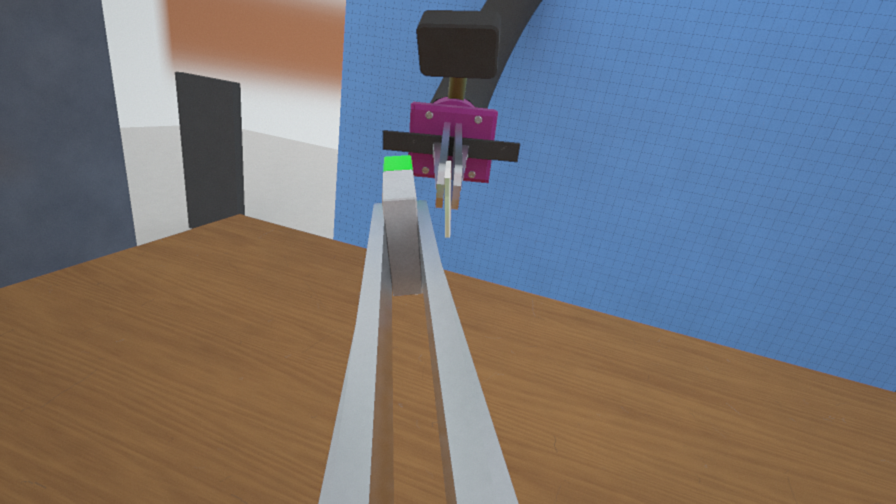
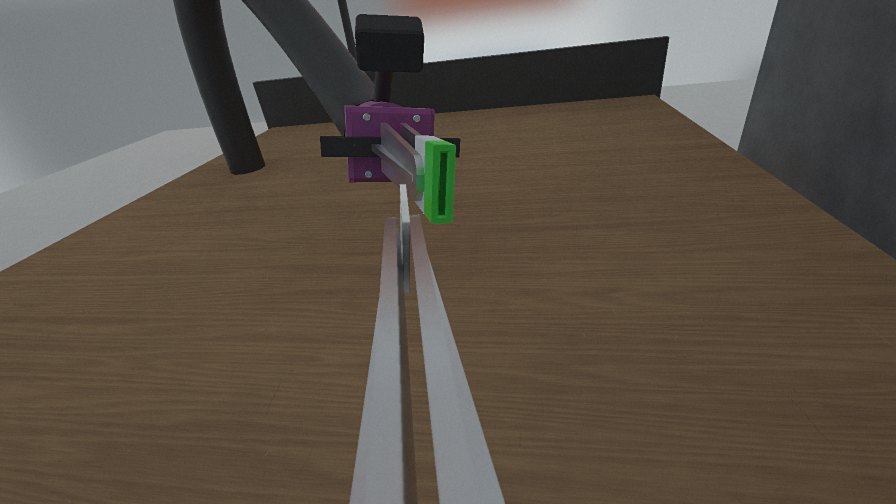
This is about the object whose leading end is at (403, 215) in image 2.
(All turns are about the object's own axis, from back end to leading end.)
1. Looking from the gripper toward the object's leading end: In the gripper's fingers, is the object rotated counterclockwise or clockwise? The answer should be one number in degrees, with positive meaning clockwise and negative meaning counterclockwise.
5
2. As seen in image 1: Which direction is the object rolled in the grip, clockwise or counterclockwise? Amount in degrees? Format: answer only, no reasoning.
5 degrees counterclockwise
